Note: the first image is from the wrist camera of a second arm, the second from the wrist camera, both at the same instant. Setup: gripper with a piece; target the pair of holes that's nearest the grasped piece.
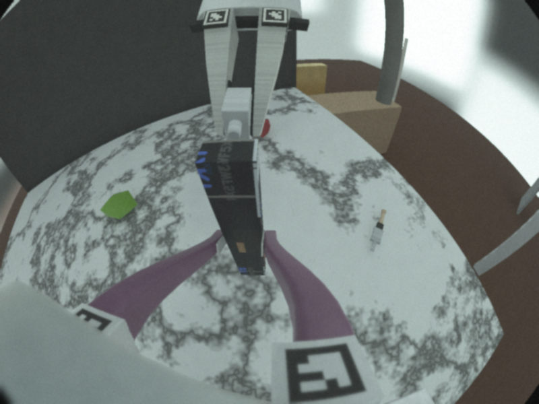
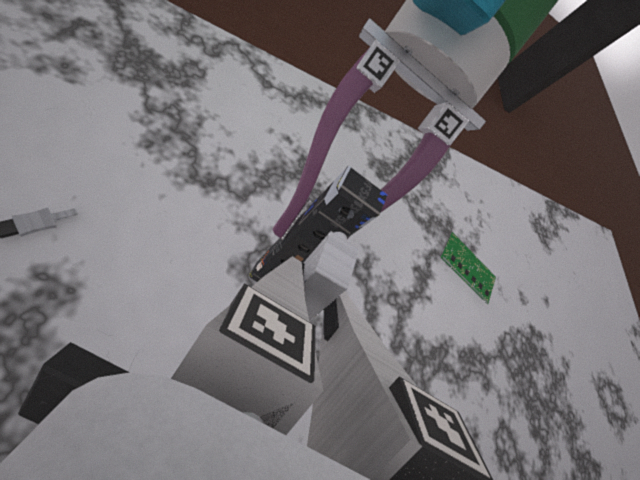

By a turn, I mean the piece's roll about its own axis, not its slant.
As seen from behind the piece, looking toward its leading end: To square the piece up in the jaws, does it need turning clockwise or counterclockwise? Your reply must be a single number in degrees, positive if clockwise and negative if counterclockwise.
+1
